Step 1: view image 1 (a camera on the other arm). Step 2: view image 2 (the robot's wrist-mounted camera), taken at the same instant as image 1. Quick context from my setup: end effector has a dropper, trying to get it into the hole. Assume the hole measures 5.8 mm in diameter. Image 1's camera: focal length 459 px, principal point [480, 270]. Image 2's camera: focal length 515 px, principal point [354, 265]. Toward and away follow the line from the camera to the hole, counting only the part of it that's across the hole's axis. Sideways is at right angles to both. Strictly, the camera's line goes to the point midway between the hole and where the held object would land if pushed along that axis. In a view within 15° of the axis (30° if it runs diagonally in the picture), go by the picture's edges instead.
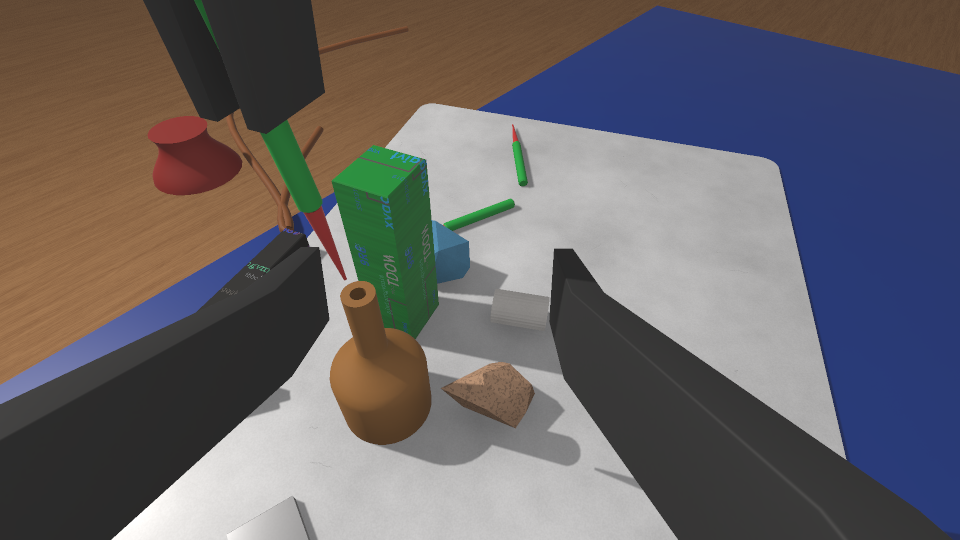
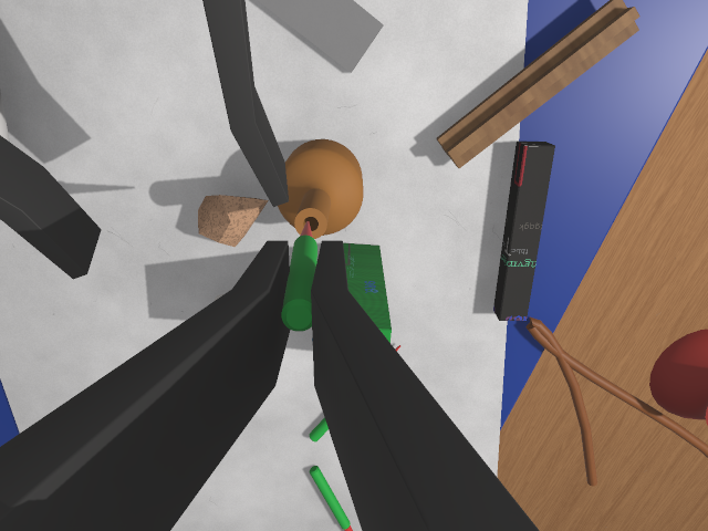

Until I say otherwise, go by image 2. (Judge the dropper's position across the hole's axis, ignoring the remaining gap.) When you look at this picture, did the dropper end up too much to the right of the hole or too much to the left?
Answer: left

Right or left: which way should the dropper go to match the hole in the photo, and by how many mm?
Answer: Right, 1.3 mm

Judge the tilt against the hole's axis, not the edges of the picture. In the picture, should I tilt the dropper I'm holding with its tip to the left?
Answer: No

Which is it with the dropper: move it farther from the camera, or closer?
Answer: Move it farther from the camera, 3.9 mm.

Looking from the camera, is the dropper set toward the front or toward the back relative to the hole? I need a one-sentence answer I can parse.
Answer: It is set toward the front.

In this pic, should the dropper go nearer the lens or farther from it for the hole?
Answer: Farther

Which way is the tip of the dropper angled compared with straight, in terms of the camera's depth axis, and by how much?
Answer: Away from the camera, 5°
